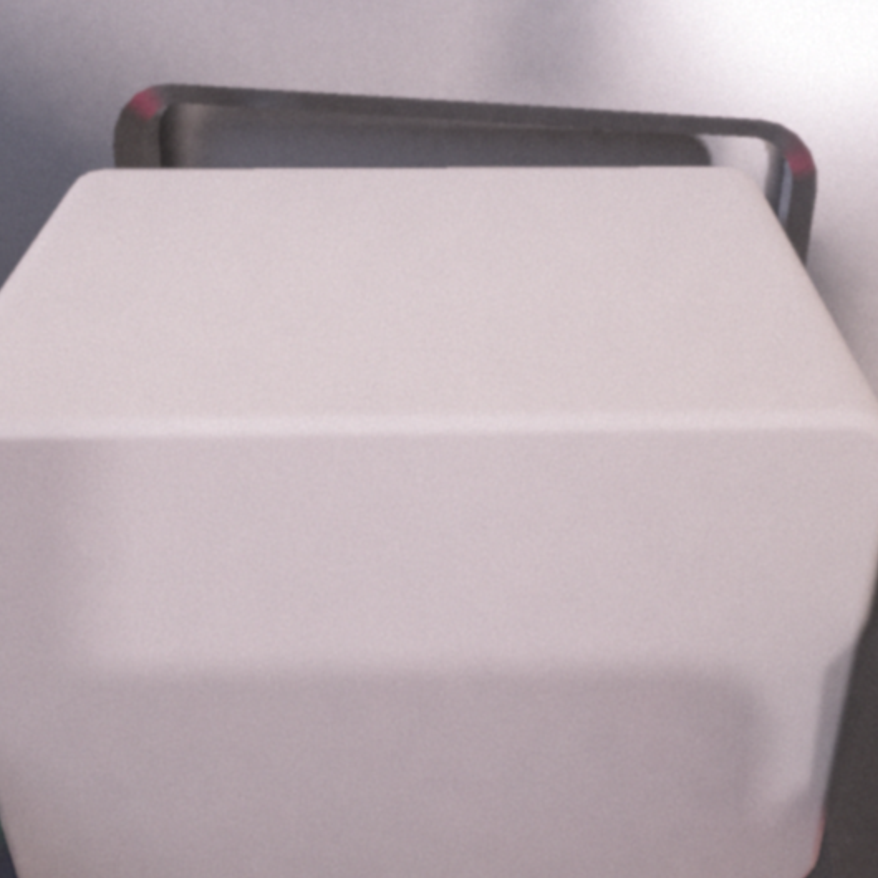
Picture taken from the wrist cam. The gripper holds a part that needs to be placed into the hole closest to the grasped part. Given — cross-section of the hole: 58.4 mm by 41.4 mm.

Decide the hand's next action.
Tilt the part's tail end 7° left and 5° closer to the camera, pivoting on its leading end. Roll it 2° clockwise, as seen from its tail end. Shift the part 2.0 mm right and 2.0 mm closer to the camera. Then guide it straight in.
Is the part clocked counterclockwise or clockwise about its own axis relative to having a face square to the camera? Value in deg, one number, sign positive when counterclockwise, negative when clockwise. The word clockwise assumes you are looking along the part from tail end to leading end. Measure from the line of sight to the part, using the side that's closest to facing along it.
4
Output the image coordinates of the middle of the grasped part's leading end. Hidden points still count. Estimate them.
[425, 386]
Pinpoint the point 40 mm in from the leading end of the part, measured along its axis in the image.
[414, 670]
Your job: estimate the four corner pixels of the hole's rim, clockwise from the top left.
[131, 104], [801, 145], [739, 564], [168, 526]
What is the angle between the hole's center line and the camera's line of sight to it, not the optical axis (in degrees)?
20°
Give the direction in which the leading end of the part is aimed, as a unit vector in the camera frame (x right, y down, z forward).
[-0.04, -0.58, 0.82]
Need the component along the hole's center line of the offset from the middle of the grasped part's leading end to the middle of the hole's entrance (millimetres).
5.8 mm
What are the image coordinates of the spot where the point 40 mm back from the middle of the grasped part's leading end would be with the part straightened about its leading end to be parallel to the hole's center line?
[355, 609]
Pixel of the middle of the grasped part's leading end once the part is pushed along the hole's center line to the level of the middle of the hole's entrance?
[432, 364]
